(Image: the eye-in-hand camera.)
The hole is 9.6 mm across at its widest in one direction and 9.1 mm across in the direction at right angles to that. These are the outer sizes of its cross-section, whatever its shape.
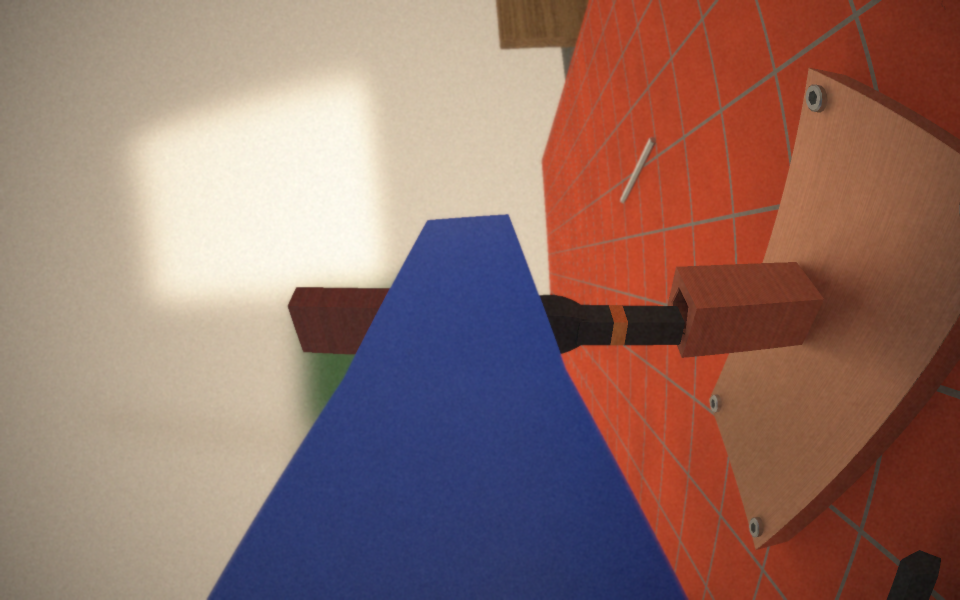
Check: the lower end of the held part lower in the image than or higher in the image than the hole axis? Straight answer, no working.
lower
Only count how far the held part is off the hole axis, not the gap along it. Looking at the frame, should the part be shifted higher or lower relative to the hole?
Higher
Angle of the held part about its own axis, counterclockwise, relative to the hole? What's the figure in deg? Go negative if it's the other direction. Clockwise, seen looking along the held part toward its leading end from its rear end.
0
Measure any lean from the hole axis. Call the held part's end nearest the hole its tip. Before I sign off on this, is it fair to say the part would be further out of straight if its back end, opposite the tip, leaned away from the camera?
No
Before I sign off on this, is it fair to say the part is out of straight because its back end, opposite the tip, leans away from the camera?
No
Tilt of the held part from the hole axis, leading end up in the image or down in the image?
down
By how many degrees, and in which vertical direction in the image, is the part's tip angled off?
4° down
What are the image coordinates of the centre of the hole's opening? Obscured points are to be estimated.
(679, 312)
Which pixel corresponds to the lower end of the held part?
(676, 326)
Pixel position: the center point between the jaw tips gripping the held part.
(477, 292)
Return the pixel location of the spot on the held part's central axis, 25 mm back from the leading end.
(562, 326)
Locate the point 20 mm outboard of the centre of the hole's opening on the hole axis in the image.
(587, 318)
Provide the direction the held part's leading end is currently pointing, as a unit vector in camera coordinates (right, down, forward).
[1.00, 0.02, 0.01]
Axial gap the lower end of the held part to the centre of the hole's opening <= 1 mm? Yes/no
yes
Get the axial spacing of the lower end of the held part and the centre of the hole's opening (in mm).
0.6
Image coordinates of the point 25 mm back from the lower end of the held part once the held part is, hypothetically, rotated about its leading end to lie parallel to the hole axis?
(560, 334)
